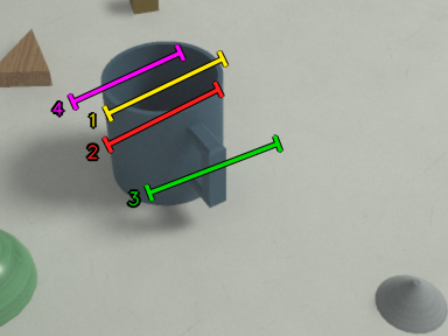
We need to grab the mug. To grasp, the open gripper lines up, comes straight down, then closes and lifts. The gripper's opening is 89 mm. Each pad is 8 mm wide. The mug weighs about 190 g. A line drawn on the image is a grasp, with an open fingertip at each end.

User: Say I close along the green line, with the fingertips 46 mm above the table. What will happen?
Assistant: It's held firmly, and lifts cleanly.
